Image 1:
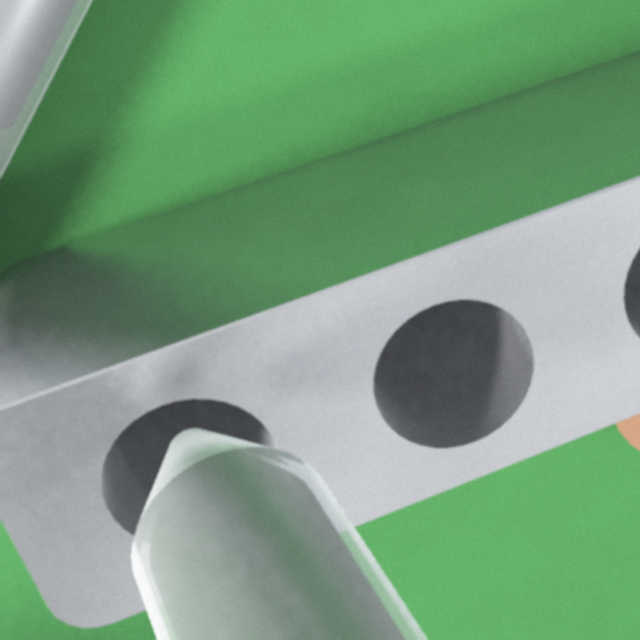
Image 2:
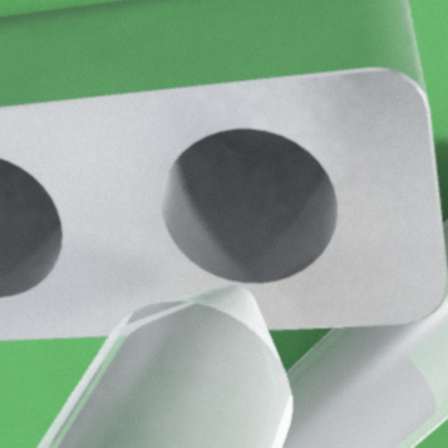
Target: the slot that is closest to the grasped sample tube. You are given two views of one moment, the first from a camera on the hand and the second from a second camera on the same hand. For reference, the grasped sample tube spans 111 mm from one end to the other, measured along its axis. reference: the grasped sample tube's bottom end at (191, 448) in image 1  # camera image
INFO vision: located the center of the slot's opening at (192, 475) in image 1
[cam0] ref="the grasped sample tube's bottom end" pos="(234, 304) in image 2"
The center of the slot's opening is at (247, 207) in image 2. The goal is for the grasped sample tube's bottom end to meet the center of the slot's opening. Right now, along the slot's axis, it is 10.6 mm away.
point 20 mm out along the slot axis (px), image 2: (238, 270)
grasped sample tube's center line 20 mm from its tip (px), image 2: (200, 373)
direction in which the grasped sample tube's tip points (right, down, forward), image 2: [0.42, -0.31, 0.85]
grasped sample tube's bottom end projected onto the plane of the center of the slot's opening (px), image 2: (239, 269)
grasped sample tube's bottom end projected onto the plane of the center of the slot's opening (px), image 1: (186, 412)
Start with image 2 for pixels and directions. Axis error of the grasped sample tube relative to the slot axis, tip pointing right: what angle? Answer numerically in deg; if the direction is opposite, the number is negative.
9
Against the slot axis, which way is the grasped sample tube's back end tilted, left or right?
left
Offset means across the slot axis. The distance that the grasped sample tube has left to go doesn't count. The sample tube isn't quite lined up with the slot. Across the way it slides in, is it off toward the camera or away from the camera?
away
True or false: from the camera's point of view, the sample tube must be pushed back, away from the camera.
False
